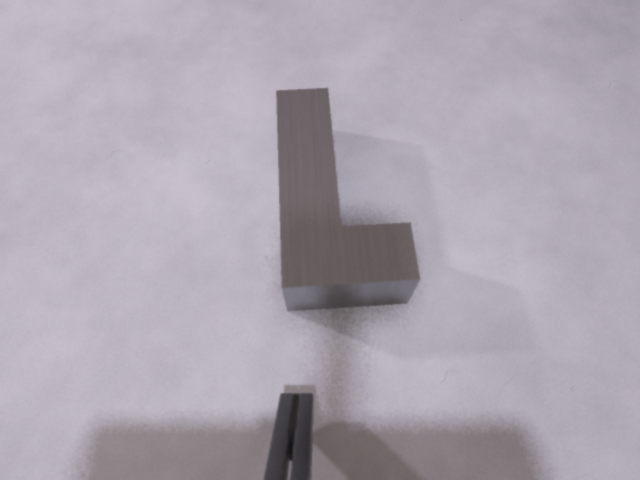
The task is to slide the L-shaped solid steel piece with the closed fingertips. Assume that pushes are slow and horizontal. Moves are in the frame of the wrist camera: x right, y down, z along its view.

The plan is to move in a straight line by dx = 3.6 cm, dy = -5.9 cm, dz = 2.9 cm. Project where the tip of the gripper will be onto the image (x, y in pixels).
(380, 252)

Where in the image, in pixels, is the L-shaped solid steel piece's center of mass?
(322, 209)

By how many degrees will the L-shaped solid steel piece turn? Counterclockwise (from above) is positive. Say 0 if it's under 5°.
19

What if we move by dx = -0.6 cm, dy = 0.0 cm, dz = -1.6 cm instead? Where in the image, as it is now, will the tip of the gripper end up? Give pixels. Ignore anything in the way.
(278, 424)

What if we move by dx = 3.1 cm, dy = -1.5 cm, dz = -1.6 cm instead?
(382, 382)

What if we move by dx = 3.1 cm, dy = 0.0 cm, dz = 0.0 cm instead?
(376, 407)

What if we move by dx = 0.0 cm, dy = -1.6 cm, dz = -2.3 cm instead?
(293, 386)
